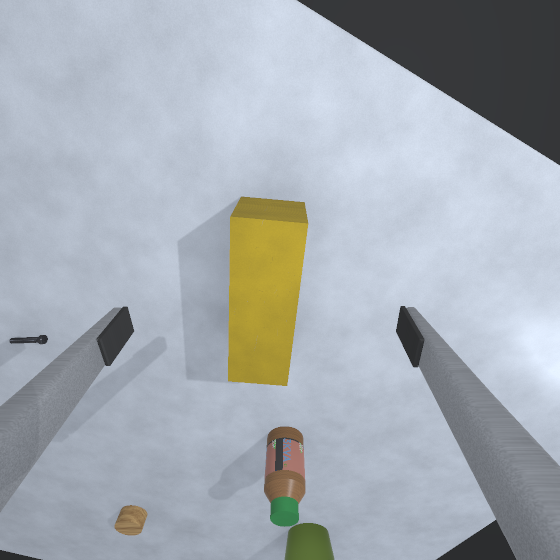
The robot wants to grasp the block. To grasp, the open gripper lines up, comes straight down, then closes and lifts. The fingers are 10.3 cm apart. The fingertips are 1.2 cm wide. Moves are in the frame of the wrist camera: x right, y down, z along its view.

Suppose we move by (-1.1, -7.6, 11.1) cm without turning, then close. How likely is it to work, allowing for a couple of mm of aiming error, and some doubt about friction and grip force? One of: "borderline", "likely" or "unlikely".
unlikely

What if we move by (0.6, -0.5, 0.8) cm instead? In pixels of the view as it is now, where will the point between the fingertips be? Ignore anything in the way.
(278, 304)

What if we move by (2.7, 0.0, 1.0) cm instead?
(328, 315)
